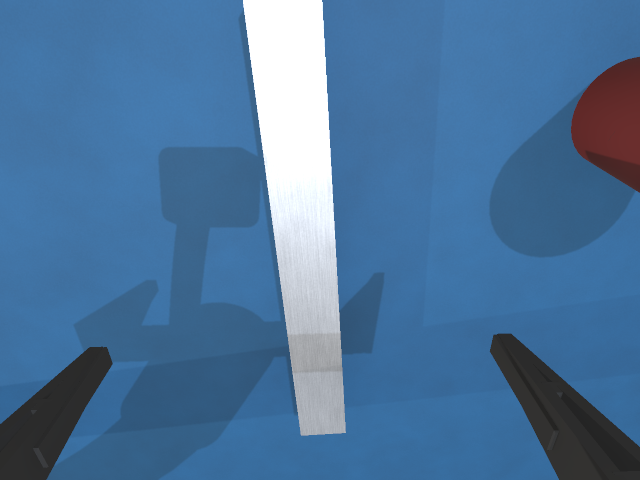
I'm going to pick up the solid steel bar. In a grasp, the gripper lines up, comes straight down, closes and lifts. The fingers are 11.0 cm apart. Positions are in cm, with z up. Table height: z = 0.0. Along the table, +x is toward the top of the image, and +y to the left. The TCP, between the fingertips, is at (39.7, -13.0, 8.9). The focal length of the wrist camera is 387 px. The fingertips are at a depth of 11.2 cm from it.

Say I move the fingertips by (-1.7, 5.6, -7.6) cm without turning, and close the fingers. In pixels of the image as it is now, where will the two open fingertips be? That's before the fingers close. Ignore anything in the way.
(75, 270) and (303, 262)

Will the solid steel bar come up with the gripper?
No
